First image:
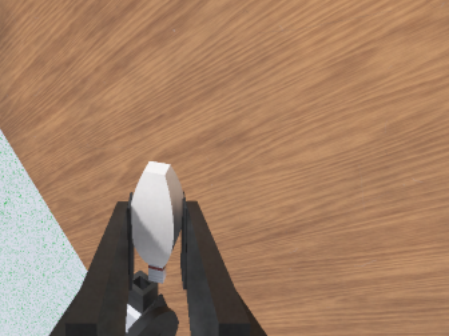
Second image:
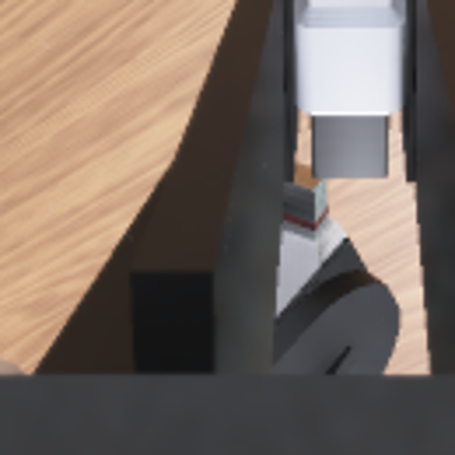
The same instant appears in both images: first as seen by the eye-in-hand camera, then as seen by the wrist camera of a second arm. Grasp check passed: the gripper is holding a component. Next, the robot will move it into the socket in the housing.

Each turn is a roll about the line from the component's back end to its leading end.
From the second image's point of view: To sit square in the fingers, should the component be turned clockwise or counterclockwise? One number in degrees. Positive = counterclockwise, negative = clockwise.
-18
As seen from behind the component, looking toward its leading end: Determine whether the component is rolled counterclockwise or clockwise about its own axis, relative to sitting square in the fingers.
clockwise
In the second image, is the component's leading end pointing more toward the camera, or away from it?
toward
